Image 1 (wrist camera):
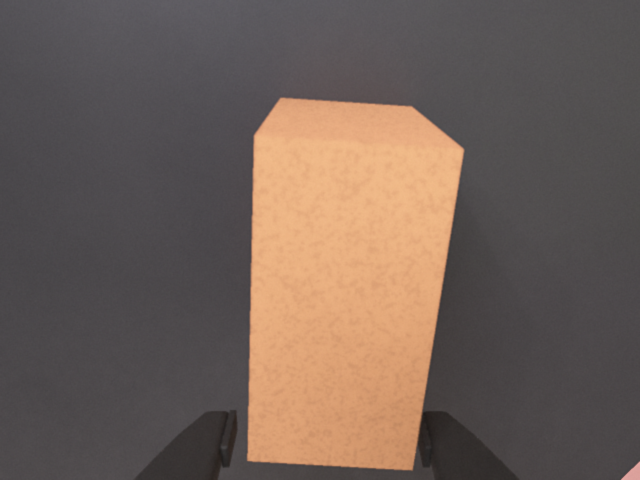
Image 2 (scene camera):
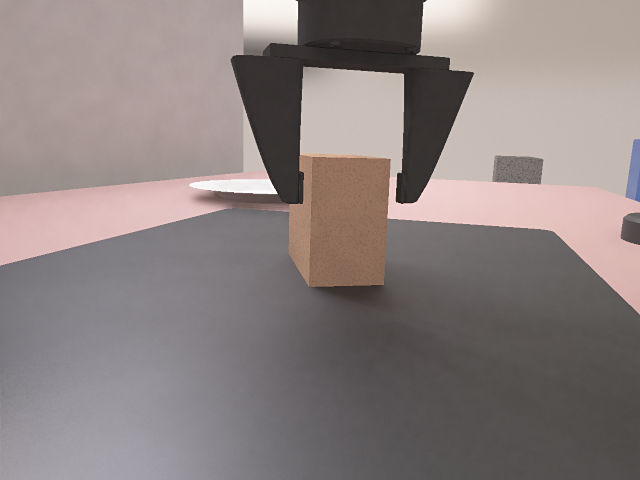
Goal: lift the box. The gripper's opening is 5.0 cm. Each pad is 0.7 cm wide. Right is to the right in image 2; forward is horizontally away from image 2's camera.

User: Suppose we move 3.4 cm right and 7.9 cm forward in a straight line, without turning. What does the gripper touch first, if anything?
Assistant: The box
